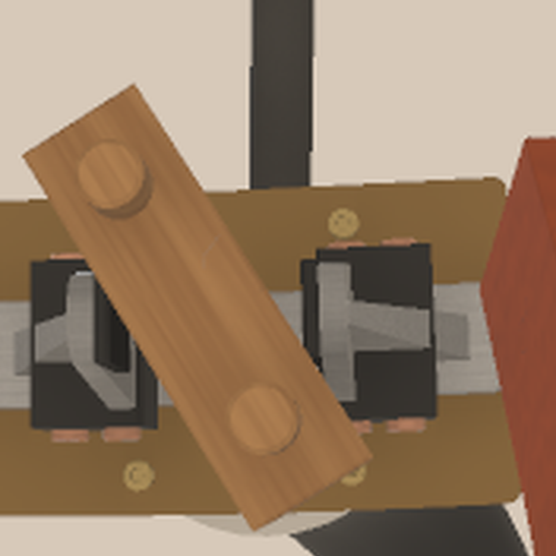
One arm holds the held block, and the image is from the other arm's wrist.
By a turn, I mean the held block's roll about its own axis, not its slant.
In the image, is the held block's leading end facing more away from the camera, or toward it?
toward
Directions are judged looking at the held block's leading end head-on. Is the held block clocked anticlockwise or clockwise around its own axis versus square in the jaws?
anticlockwise
